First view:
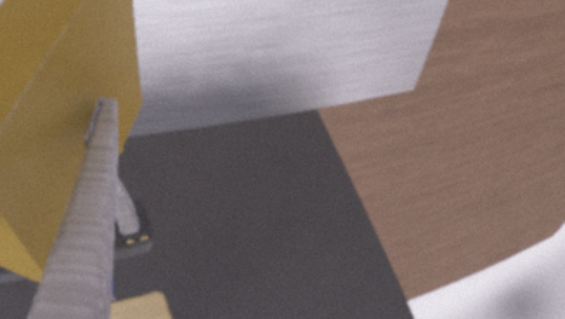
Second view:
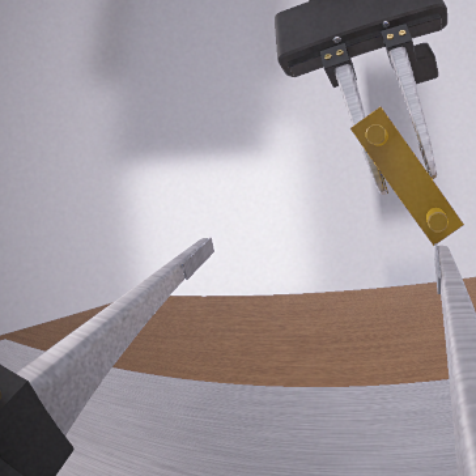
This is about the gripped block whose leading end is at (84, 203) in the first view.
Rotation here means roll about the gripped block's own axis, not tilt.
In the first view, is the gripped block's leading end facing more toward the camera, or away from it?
Away

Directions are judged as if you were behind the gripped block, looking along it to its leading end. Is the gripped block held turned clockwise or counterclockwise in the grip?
Clockwise

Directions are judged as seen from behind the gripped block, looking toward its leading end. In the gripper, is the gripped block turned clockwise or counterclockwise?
Clockwise

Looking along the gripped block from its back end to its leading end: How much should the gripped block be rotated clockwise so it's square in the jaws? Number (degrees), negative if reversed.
-18

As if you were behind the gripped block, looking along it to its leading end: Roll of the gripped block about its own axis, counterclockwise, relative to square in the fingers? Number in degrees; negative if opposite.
-18
